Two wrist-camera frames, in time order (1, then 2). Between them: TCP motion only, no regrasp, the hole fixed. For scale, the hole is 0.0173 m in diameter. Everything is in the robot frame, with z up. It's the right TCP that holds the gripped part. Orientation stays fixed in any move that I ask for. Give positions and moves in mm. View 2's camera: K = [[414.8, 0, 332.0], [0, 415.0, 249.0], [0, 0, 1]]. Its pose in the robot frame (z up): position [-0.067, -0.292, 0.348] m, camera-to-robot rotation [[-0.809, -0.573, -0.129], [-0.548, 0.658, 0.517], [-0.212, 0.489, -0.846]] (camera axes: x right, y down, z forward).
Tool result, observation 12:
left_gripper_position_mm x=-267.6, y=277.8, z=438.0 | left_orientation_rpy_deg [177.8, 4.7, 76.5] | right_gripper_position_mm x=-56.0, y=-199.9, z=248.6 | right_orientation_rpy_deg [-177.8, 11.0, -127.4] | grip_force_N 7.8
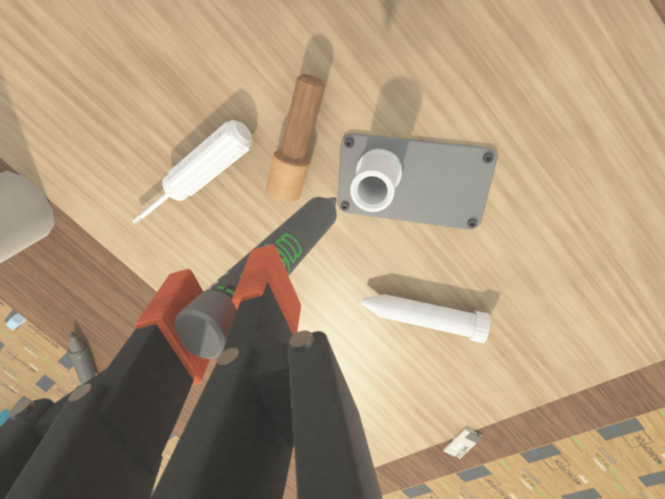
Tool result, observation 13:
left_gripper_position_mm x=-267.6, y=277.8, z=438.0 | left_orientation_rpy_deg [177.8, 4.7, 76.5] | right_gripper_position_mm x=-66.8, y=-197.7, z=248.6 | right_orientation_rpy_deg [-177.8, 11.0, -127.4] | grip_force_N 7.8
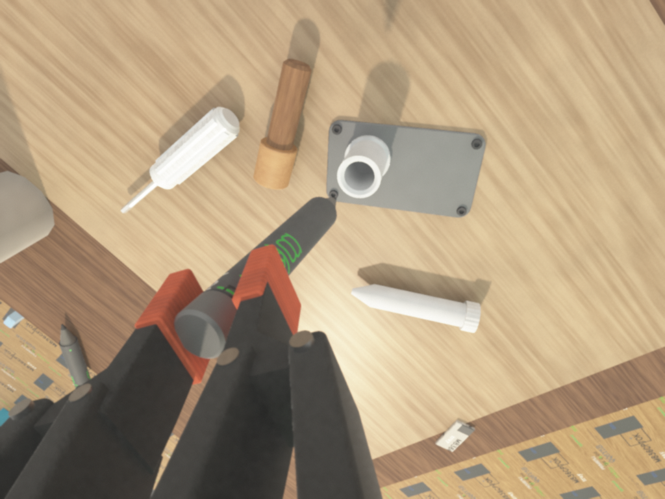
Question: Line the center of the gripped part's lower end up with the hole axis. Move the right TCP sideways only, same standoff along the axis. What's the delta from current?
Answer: x=-5.1, y=-6.9, z=0.0

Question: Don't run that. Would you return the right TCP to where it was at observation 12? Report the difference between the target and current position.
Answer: x=10.8, y=-2.2, z=0.0

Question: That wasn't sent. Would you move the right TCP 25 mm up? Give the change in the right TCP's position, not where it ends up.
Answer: x=0.0, y=0.0, z=25.0
